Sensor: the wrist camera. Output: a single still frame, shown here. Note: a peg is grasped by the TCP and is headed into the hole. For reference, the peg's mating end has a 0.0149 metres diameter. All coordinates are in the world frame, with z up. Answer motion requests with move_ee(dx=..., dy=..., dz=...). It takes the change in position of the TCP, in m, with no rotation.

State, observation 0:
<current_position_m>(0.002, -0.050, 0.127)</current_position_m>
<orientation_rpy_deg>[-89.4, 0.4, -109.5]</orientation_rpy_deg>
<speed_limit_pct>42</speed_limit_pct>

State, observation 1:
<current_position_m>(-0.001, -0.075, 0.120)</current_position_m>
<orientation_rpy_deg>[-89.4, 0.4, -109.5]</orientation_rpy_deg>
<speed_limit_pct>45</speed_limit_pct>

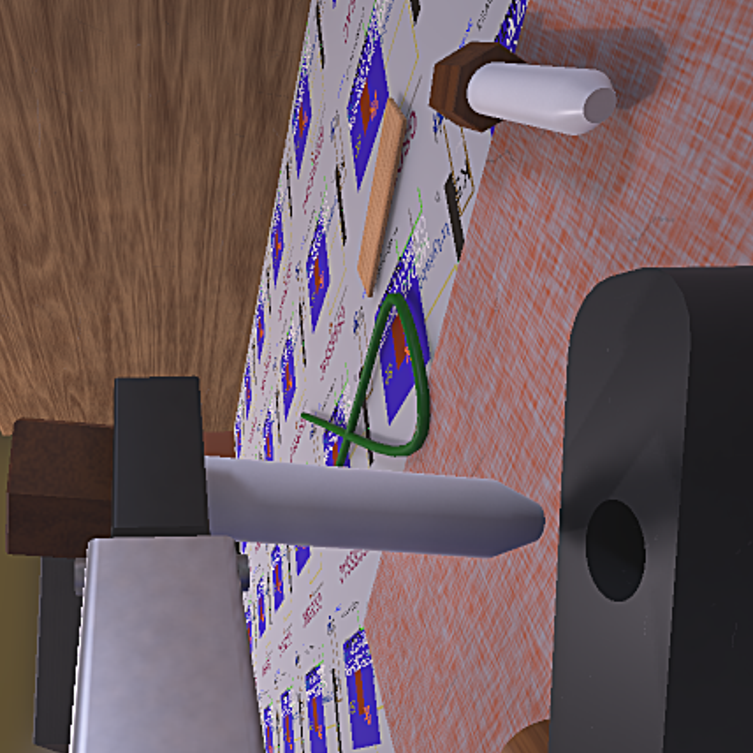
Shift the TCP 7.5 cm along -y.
move_ee(dx=0.000, dy=-0.075, dz=0.000)

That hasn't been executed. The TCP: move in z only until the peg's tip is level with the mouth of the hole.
move_ee(dx=0.000, dy=0.000, dz=-0.004)

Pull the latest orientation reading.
[-89.4, 0.4, -109.5]
